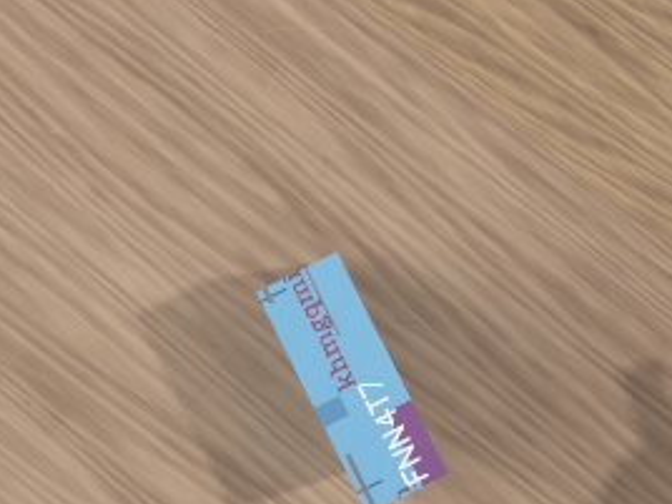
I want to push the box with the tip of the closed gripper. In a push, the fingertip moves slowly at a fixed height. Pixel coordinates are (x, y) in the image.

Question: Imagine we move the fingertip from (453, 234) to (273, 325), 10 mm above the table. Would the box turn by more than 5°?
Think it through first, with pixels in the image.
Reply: In the image, it goes mostly left.
The center of mass is at (347, 372). Projected to the push's height, it's at (344, 366).
The push's line passes above the center of mass.
Pushing left, above the center of mass, turns it counterclockwise.
Answer: Yes
